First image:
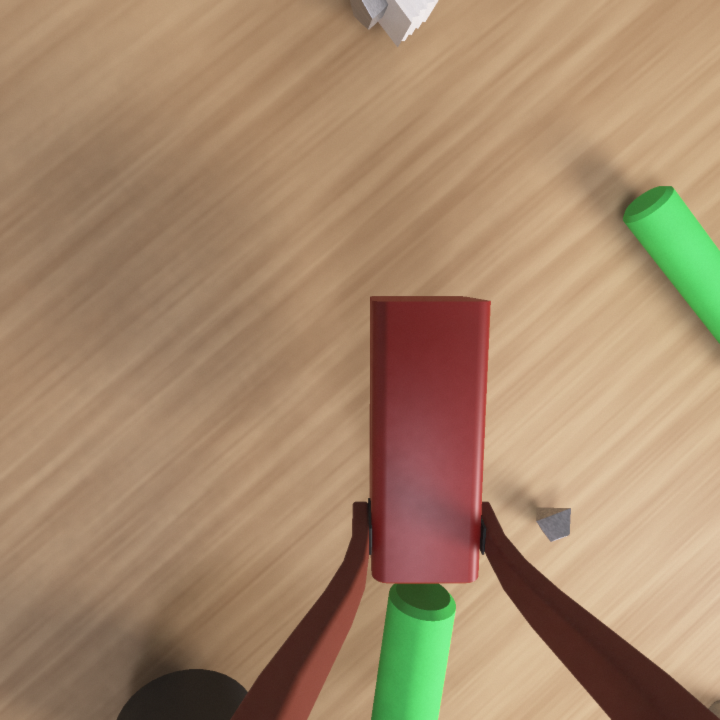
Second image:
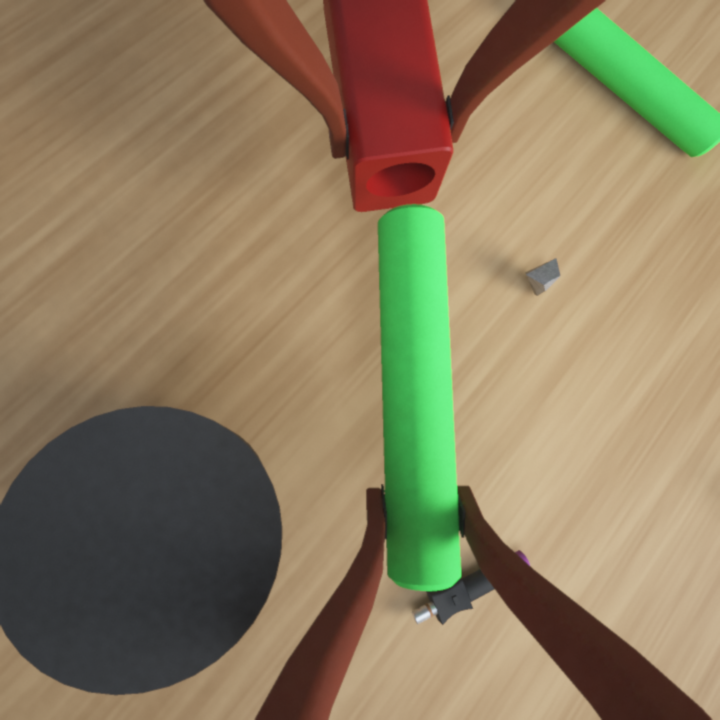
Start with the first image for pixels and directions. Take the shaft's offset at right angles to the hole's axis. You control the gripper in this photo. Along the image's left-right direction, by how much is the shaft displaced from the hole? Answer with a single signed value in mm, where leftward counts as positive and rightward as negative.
-1 mm

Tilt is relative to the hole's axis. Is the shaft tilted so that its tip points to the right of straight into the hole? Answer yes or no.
yes

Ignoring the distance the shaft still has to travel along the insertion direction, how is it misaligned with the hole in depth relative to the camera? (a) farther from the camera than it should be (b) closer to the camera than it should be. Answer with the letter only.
b

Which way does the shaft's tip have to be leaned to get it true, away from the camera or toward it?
Toward

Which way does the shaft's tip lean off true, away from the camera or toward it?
Away

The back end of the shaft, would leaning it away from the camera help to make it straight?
Yes
